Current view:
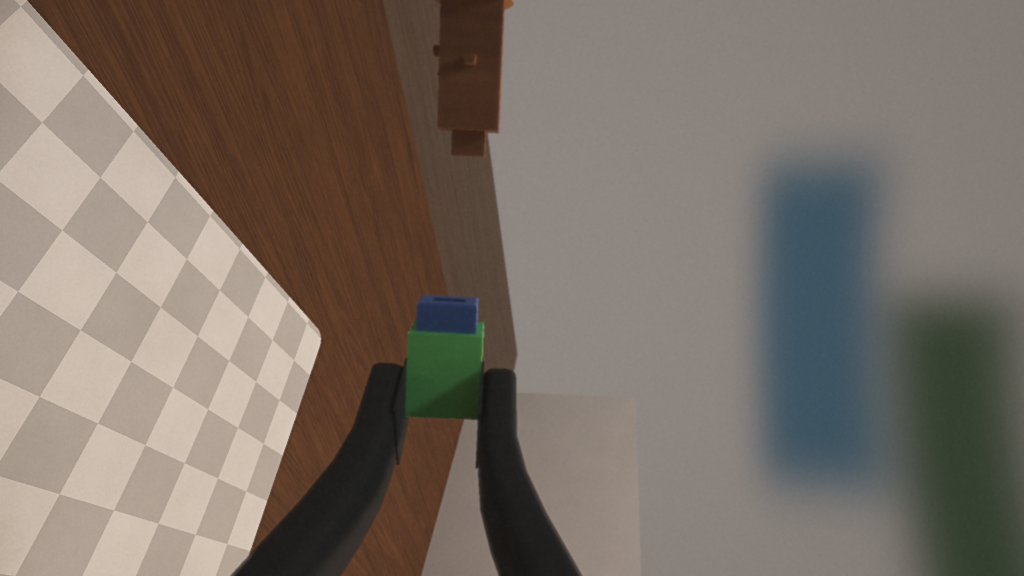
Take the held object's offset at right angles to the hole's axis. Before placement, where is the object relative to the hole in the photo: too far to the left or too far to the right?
It's too far to the right.

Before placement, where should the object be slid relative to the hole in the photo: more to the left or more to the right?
It should be slid more to the left.
